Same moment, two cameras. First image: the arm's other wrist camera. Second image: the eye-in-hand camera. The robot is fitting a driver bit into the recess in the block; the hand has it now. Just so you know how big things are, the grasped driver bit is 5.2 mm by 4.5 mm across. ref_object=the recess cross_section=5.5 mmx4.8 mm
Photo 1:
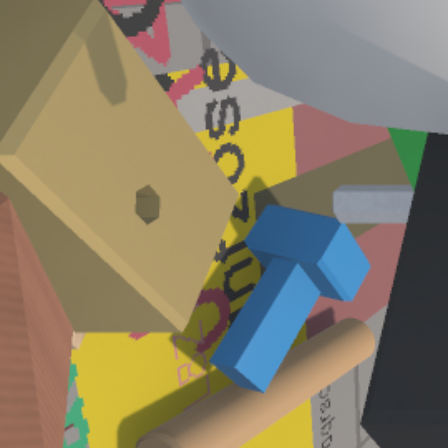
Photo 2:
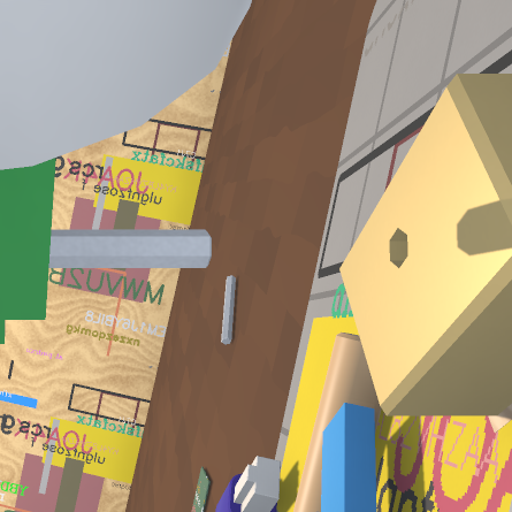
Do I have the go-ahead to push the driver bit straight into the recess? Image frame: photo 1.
Yes. It's lined up and straight, so push it straight in.
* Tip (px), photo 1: x=338, y=203
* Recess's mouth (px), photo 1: x=148, y=204
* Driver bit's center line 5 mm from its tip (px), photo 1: x=375, y=204
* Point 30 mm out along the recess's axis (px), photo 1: x=371, y=204
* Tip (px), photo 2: x=208, y=248
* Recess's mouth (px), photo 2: x=398, y=248
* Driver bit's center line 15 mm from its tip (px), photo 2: x=96, y=248
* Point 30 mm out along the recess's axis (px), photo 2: x=174, y=248
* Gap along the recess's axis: 25.6 mm
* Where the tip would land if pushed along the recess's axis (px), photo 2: x=398, y=248
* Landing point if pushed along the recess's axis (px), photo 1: x=148, y=203
